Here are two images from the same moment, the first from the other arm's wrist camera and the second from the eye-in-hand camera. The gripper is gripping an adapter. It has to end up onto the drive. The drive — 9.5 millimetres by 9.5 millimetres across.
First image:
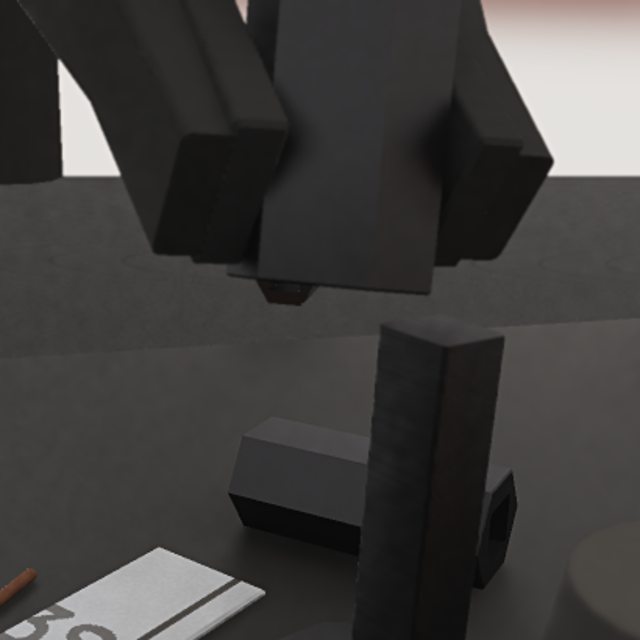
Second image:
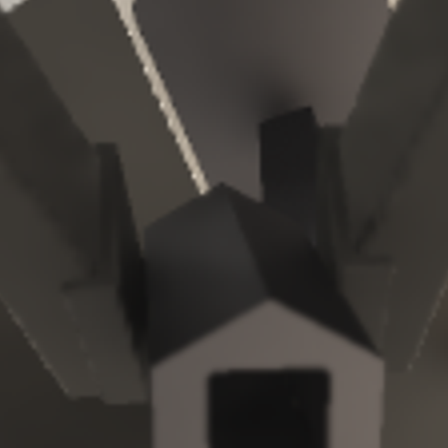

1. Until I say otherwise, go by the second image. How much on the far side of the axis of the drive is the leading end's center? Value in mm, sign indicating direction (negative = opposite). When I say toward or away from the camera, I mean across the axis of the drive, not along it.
-5

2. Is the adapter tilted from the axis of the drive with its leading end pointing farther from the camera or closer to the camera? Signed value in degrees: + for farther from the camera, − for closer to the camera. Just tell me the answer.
10

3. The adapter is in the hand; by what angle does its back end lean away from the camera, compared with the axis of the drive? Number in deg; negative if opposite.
-10

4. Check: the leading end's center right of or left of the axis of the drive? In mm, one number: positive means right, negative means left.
-11

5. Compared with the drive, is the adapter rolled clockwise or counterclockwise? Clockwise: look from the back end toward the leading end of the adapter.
Clockwise

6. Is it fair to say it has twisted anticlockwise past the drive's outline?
No
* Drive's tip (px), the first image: (442, 329)
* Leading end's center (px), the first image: (327, 285)
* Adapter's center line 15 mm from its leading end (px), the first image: (340, 134)
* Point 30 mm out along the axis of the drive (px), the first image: (477, 17)
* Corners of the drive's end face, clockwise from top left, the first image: (377, 323), (439, 313), (508, 335), (446, 347)
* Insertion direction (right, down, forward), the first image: [-0.08, 0.94, 0.33]
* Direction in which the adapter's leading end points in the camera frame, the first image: [-0.09, 0.99, 0.13]
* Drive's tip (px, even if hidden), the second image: (313, 289)
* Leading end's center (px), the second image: (221, 267)
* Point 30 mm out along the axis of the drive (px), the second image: (330, 425)
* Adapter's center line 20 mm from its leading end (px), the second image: (237, 319)
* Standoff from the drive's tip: 4 mm
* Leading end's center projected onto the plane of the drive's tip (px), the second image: (222, 255)
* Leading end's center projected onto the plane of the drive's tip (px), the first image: (324, 319)
